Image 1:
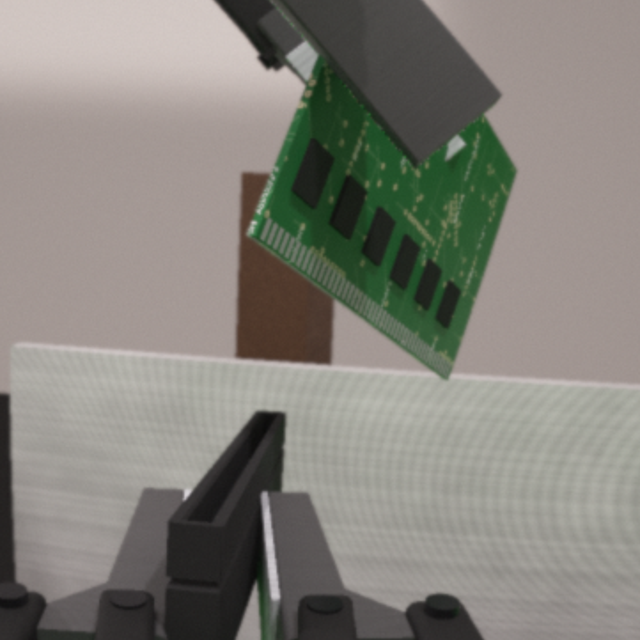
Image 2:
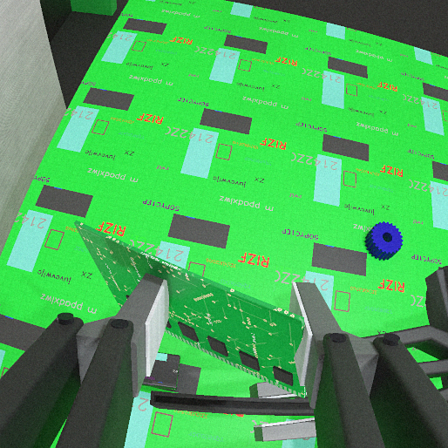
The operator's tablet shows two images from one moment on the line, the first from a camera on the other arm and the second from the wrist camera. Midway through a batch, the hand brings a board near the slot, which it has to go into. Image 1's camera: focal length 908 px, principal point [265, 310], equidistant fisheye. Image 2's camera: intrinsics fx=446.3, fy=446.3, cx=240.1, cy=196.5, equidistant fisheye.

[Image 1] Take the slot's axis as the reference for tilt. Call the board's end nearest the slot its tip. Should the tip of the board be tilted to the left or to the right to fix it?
The tip should be tilted to the right.
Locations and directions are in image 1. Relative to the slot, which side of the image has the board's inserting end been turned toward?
Left
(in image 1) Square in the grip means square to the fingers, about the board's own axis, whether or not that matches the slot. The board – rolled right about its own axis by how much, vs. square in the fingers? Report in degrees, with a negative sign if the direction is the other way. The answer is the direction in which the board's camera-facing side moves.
-29
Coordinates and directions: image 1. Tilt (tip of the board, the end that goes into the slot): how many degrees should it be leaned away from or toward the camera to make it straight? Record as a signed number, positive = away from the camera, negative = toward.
11°
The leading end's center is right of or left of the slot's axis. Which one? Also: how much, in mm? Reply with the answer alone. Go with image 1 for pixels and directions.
22 mm right
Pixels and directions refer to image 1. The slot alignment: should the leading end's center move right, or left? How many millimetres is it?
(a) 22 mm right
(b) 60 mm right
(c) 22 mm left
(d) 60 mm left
c
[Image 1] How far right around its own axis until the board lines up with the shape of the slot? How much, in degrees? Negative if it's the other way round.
28
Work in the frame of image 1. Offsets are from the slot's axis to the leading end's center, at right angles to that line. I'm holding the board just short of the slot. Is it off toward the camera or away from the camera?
It's off away from the camera.
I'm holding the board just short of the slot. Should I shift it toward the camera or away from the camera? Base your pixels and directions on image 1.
I should shift it toward the camera.
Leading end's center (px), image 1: [370, 324]
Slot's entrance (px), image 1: [245, 450]
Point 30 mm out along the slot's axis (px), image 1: [254, 276]
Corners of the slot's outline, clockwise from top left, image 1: [263, 412], [277, 413], [212, 520], [185, 517]
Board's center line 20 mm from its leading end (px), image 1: [403, 232]
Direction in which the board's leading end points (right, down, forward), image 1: [-0.35, 0.93, -0.13]
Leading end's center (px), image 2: [203, 349]
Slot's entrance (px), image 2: [259, 405]
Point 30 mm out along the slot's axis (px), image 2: [266, 399]
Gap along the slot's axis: 22 mm
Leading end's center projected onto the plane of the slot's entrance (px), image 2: [204, 359]
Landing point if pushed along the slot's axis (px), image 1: [363, 433]
